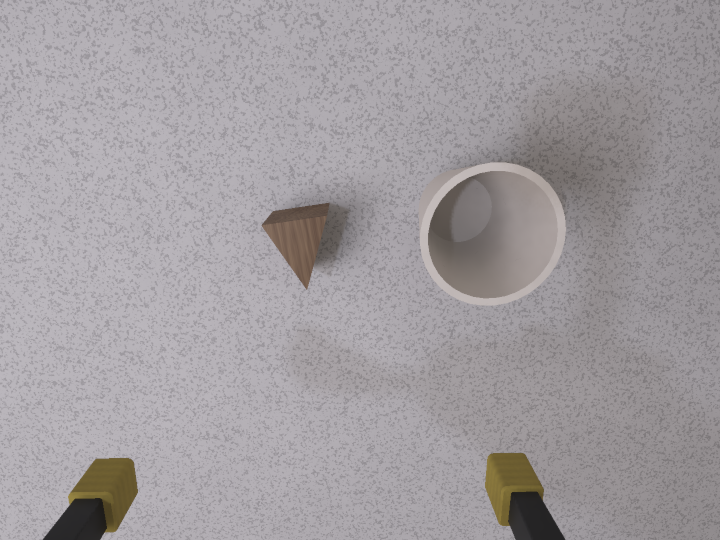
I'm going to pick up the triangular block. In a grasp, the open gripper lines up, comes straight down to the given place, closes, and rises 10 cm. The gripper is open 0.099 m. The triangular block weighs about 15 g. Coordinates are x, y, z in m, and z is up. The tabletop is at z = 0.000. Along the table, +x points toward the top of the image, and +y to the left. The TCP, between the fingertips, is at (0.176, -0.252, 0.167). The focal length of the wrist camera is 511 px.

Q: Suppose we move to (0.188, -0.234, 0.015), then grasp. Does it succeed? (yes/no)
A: yes

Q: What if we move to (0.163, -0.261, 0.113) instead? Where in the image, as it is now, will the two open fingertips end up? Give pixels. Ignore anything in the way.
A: (219, 409) and (471, 406)
